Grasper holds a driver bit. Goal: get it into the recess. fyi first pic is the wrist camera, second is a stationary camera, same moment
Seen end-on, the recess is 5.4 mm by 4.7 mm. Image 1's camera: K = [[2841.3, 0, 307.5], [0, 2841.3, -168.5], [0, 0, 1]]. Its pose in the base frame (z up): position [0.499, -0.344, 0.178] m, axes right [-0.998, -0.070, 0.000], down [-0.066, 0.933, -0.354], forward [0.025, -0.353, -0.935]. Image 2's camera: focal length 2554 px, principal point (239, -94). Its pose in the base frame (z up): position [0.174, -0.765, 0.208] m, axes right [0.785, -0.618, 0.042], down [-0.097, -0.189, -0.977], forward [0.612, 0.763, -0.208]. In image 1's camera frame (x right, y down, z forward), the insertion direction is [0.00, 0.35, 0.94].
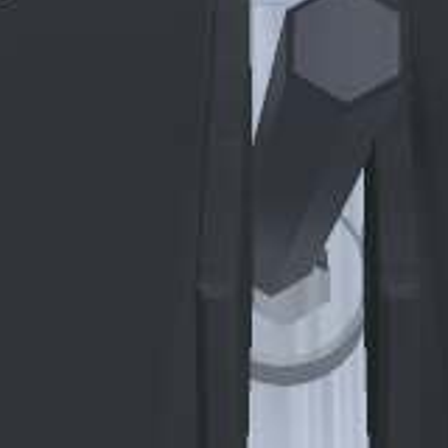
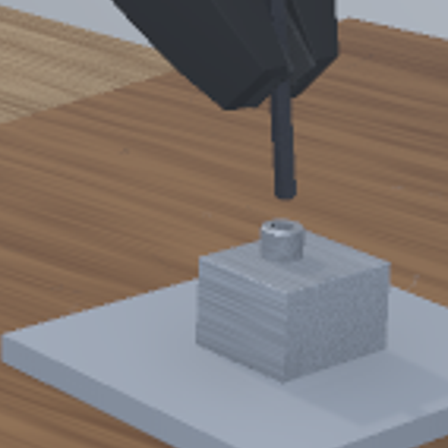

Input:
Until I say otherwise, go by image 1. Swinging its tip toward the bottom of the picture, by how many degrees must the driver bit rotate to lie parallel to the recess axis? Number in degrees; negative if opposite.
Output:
4.7

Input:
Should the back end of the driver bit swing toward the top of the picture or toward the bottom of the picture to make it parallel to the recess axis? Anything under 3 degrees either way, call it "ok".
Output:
Up

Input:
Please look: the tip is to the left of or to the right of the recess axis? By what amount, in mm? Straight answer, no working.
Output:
Left, 0.6 mm

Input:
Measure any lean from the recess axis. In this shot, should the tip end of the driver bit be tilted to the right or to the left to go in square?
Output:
It should be tilted to the right.

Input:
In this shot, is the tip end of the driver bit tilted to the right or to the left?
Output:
It's tilted to the left.
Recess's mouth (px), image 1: (283, 276)
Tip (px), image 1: (271, 251)
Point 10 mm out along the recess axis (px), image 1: (282, 233)
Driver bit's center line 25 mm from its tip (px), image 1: (300, 171)
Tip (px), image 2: (286, 197)
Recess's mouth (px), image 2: (282, 226)
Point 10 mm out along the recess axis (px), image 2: (285, 180)
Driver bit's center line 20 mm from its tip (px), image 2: (280, 105)
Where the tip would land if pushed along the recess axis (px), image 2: (284, 225)
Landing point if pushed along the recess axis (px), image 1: (272, 277)
